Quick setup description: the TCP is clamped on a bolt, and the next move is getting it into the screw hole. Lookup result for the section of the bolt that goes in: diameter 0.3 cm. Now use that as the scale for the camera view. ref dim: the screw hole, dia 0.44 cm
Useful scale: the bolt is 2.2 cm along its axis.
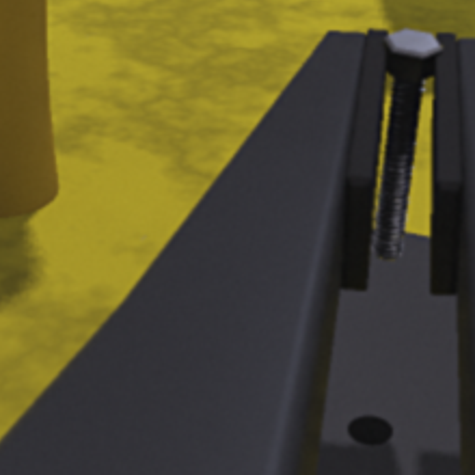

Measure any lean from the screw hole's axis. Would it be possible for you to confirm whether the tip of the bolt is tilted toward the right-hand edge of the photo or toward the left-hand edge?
It is tilted toward the left-hand edge.
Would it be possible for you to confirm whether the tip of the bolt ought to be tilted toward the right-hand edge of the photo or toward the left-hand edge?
It ought to be tilted toward the right-hand edge.
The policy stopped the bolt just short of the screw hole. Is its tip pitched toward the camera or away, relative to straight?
Its tip is pitched away from the camera.
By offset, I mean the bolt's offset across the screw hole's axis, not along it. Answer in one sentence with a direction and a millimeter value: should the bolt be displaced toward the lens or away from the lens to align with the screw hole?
It should be displaced 3.1 mm toward the lens.
